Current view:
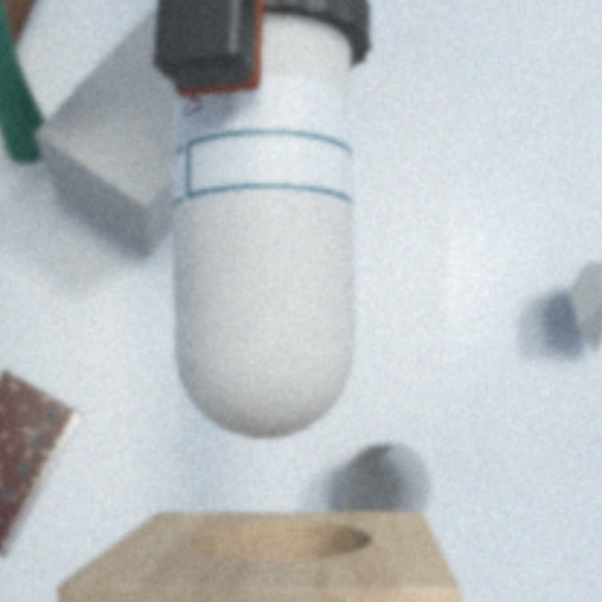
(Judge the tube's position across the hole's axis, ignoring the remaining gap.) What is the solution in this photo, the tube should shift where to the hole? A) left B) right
B
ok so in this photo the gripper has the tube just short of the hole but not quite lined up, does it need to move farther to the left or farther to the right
farther to the right
